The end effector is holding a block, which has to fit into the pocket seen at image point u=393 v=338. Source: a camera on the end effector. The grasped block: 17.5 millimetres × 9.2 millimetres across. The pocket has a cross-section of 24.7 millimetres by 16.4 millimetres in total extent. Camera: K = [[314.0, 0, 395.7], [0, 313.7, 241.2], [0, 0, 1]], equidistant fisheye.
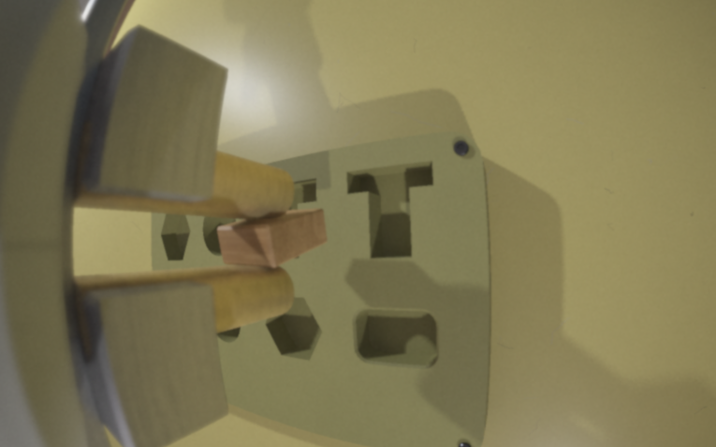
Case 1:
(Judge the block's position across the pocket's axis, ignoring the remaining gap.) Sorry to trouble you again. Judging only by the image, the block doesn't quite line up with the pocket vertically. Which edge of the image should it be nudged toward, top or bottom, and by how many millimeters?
Bottom, 37.2 mm
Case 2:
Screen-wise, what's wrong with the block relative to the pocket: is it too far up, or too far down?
It's too far up on the screen.
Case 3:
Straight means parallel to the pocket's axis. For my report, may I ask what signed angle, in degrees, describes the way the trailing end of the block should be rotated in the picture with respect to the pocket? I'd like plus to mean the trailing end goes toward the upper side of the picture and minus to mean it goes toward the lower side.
+13.4°
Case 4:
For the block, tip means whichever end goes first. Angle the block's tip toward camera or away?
away
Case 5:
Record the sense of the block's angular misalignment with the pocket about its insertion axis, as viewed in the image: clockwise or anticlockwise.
clockwise
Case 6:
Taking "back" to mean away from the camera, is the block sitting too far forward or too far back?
too far back
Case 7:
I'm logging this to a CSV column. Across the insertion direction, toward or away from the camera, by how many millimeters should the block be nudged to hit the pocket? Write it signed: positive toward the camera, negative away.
13.3
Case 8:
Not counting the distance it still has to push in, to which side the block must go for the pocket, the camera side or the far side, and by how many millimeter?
To the camera side, 13.3 mm.
